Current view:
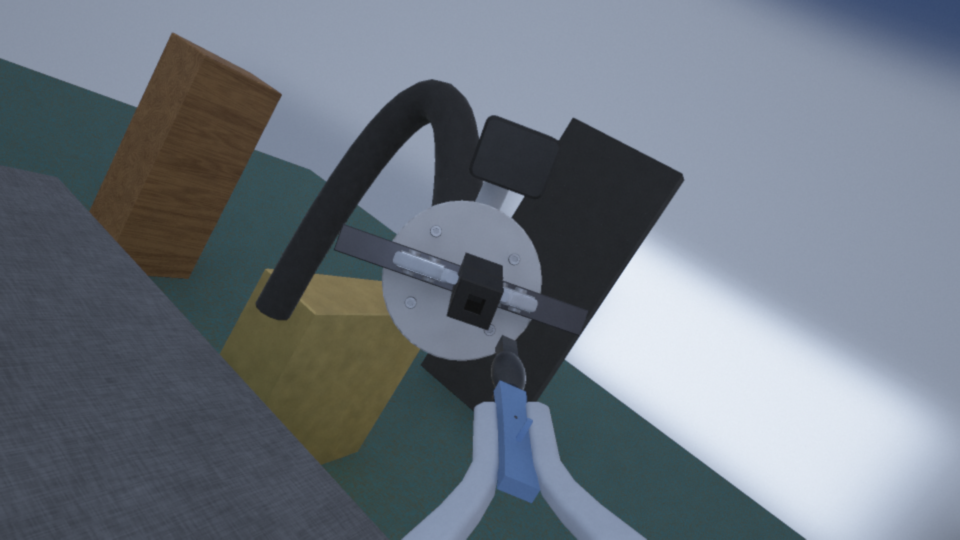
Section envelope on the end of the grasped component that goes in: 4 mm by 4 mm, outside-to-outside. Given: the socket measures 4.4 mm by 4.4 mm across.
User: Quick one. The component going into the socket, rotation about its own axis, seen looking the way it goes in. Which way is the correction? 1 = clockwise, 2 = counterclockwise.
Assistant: 2

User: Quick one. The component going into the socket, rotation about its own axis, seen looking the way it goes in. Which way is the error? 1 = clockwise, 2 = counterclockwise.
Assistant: 1

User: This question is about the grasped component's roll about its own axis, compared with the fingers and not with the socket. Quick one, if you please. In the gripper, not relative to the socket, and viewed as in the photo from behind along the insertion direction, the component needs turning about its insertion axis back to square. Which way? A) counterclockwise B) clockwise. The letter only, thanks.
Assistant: A

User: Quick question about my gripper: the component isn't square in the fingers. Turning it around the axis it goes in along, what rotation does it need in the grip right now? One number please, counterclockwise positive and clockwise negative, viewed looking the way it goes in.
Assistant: 26°

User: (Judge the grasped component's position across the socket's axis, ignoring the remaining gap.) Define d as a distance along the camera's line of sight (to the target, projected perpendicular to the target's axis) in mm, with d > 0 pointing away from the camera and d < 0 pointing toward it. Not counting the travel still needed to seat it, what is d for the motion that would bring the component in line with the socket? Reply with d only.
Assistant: -9.7

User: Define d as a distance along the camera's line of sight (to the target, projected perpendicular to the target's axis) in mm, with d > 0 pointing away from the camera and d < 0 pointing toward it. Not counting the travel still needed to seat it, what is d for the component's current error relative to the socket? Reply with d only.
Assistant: 9.7

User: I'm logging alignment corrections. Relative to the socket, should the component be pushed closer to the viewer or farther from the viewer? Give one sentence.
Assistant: It should be pushed closer to the viewer.

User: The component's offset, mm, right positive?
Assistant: 8.1 mm
